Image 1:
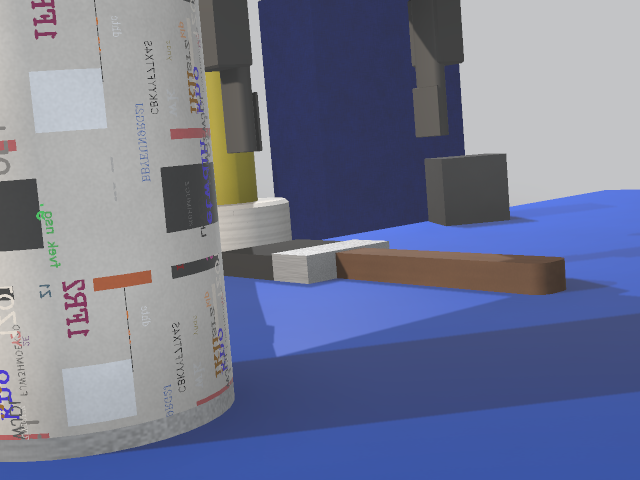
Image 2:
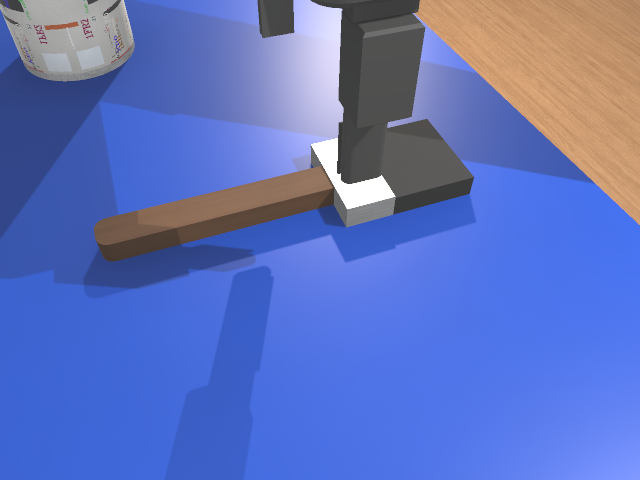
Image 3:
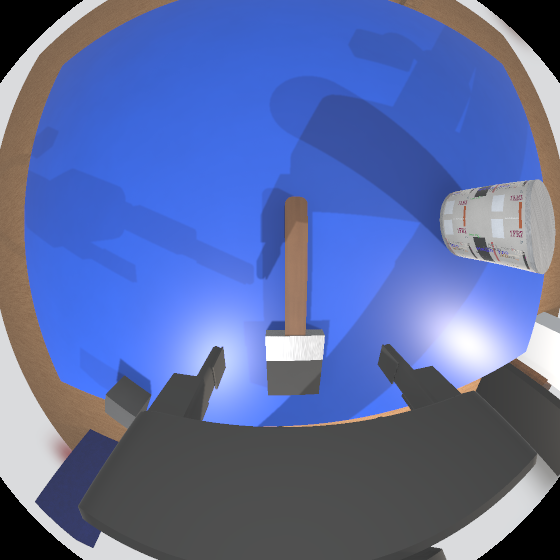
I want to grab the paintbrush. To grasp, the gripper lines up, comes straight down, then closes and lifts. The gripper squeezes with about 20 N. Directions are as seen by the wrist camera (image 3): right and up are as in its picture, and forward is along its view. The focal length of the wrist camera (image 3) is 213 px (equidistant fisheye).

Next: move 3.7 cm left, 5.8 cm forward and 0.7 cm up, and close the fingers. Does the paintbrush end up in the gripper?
No

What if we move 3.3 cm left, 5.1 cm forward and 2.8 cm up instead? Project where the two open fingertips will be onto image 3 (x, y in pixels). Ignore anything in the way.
[202, 305] and [322, 307]

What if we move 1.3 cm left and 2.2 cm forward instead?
[215, 346] and [352, 347]
